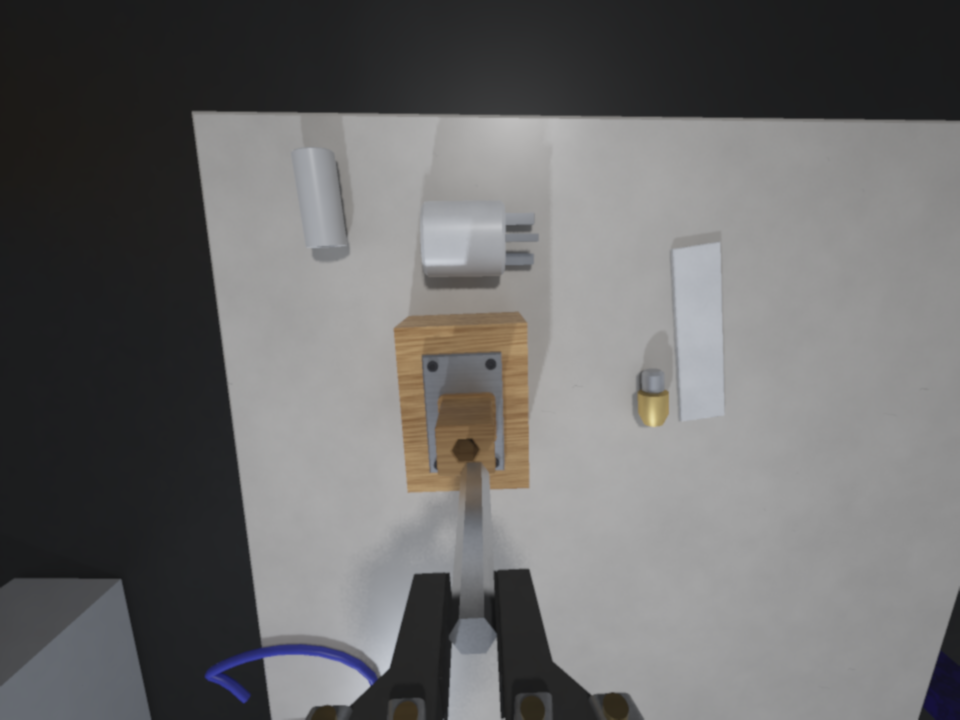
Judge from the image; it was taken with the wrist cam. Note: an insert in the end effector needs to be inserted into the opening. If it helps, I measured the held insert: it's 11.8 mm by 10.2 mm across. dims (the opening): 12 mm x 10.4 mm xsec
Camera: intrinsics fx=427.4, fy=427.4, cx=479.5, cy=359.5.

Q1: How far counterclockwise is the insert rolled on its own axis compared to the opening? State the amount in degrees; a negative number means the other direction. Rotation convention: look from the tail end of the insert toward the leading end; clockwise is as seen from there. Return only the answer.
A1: 1
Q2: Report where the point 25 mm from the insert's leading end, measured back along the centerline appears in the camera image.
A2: (474, 507)
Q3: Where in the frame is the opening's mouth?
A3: (465, 450)
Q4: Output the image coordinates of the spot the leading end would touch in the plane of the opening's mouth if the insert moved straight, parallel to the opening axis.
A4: (475, 466)
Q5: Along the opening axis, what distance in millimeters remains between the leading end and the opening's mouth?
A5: 6.8 mm
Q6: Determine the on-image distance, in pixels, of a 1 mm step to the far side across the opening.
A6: 2.2
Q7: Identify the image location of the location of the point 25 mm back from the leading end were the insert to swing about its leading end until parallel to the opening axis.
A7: (474, 507)
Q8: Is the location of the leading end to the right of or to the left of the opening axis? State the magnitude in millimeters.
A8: 4.4 mm right
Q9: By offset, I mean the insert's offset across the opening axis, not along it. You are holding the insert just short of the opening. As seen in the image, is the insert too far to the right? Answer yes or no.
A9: Yes
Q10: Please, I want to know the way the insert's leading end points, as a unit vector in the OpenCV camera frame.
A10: [0.00, -0.23, 0.97]
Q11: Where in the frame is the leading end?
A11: (475, 473)
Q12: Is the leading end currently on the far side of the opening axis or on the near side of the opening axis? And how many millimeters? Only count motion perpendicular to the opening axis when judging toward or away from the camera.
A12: 7.0 mm to the far side
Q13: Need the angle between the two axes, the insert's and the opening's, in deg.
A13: 0
